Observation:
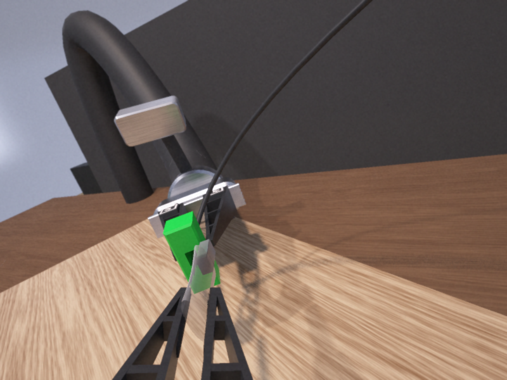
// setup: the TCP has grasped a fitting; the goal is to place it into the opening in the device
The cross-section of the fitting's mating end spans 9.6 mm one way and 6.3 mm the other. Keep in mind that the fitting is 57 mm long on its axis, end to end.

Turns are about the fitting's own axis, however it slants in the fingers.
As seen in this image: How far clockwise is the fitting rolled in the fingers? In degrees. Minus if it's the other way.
-23
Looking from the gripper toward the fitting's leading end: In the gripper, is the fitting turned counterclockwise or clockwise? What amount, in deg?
23 deg counterclockwise
